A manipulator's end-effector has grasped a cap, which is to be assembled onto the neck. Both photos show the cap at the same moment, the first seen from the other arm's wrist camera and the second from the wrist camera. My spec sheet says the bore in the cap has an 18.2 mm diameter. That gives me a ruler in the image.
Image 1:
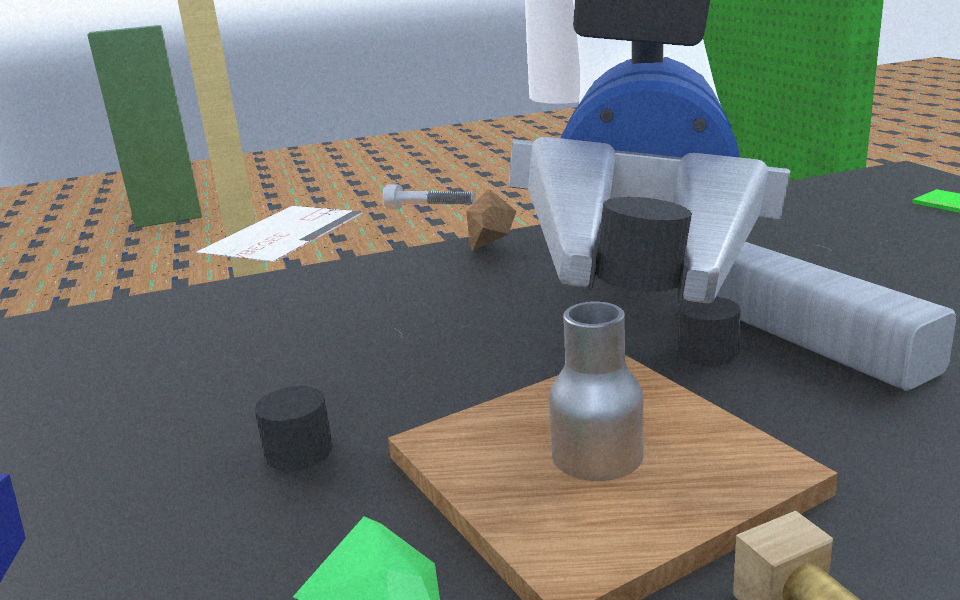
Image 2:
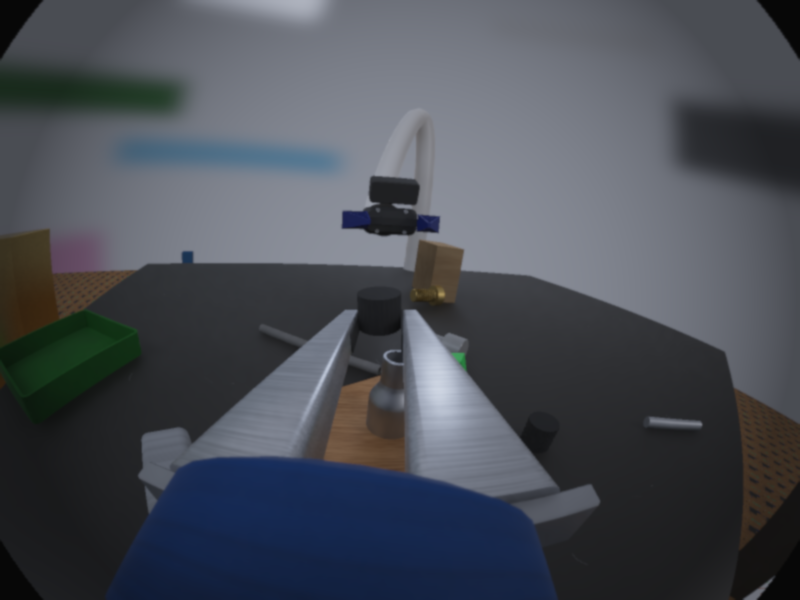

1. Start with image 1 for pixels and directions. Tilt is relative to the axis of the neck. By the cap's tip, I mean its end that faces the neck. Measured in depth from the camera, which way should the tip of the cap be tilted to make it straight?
Away from the camera
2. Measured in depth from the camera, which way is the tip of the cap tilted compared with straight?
Toward the camera
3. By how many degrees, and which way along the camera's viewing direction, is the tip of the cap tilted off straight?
3° toward the camera
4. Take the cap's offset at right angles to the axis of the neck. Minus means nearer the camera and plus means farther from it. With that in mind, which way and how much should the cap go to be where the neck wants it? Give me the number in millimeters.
+6.5 mm
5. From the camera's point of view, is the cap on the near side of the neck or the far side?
The near side.
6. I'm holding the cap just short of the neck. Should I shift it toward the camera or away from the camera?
I should shift it away from the camera.
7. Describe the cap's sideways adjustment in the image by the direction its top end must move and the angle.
Left, 8°
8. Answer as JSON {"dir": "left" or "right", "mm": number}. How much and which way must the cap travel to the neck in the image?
{"dir": "left", "mm": 11.5}
